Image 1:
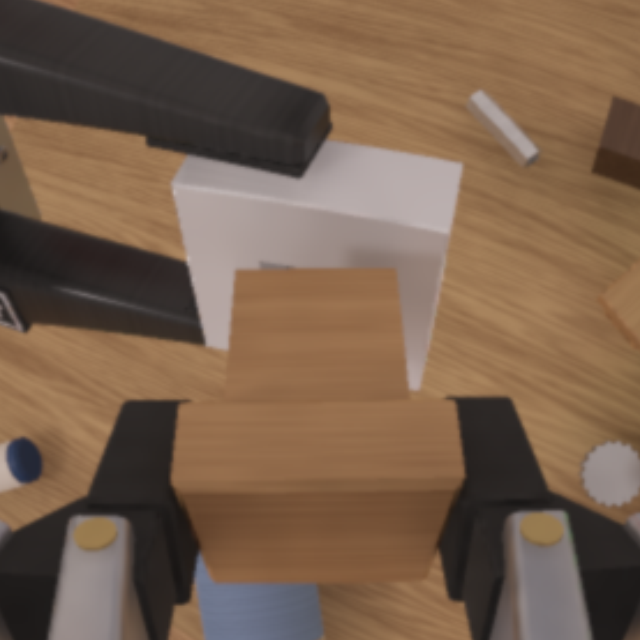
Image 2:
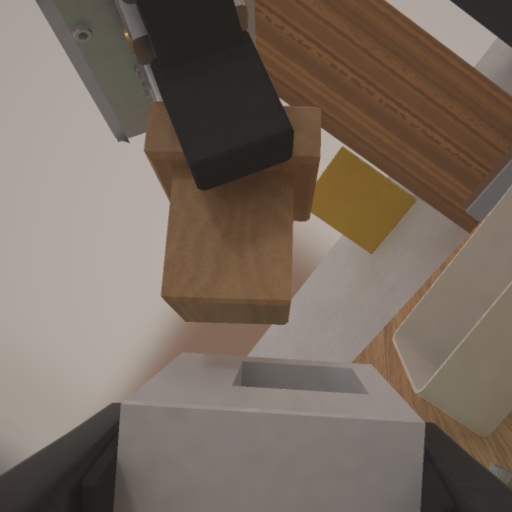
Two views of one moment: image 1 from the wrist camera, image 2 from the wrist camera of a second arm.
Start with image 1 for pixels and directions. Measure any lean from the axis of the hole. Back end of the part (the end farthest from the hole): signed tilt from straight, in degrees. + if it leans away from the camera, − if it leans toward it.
-5°

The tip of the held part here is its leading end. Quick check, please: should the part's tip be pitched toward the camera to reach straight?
Yes

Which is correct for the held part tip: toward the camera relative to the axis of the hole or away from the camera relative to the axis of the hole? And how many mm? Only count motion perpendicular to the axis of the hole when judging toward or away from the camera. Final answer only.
Toward, 13.6 mm

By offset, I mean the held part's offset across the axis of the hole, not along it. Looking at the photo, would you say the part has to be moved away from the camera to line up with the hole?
Yes

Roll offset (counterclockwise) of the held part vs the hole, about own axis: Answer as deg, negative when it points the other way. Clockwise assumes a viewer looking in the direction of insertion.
0

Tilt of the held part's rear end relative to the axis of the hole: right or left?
Right
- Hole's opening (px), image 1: (326, 317)
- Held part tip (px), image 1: (316, 316)
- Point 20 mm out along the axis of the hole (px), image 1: (295, 412)
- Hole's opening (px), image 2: (298, 375)
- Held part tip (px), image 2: (231, 314)
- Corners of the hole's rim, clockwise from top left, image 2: (242, 361), (351, 368), (369, 394), (232, 385)
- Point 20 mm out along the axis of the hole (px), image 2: (305, 270)
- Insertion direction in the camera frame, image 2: [-0.06, 1.00, -0.02]
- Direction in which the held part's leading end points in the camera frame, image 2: [-0.03, 0.96, -0.29]
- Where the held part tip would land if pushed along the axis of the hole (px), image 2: (227, 370)
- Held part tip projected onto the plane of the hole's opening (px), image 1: (333, 265)

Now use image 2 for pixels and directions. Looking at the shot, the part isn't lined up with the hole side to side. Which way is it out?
Left

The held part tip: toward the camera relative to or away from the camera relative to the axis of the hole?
Away

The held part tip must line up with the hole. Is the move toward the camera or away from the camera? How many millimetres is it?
Toward, 1.4 mm
